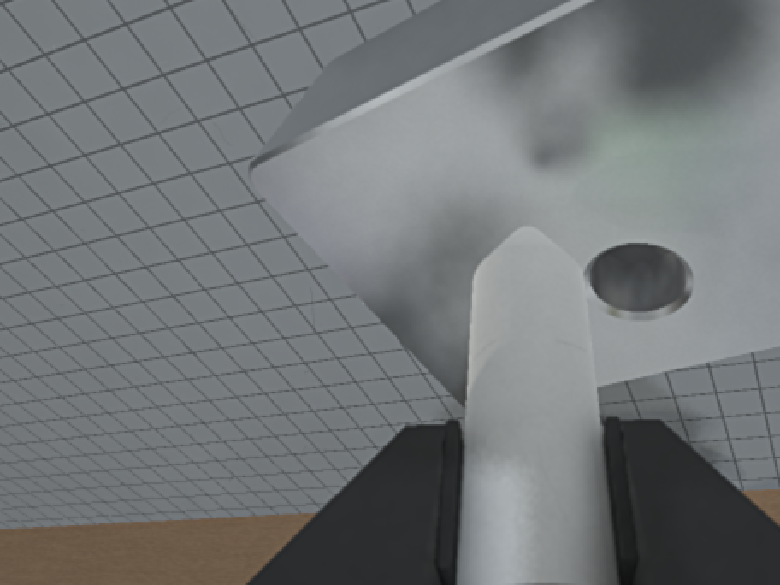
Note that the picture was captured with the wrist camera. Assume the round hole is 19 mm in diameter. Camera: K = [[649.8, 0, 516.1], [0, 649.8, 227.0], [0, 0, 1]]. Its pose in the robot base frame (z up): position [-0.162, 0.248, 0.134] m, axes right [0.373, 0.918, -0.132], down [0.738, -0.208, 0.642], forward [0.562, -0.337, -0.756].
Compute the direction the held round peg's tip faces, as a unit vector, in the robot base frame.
[-0.10, -0.11, -0.99]
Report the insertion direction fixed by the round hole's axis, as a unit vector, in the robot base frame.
[0.00, 0.00, -1.00]
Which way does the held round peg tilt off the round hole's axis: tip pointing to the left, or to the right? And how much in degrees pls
left, 8 degrees
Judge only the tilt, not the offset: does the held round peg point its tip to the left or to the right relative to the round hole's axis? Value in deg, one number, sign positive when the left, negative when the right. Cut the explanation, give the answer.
8
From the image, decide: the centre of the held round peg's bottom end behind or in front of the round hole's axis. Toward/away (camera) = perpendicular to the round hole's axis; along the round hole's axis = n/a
in front
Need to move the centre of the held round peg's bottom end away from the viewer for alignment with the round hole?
yes
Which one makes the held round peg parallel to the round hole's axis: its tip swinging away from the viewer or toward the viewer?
away
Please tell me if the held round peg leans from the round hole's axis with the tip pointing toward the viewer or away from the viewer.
toward
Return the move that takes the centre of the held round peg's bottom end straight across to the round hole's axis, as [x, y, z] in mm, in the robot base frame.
[26.0, 11.7, 0.0]
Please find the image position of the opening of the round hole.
(637, 283)
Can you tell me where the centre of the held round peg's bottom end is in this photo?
(527, 237)
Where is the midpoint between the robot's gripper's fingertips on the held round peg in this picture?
(533, 447)
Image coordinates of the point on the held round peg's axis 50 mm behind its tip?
(536, 552)
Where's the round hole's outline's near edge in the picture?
(642, 247)
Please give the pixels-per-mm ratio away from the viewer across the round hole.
3.6
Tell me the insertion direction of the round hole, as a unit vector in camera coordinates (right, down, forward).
[0.13, -0.64, 0.76]
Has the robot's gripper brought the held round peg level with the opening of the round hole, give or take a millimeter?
no
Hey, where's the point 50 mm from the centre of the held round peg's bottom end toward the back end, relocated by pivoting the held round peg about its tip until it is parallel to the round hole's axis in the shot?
(472, 539)
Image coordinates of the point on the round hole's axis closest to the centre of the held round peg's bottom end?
(638, 328)
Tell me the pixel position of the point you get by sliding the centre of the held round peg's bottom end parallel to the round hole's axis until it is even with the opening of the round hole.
(534, 195)
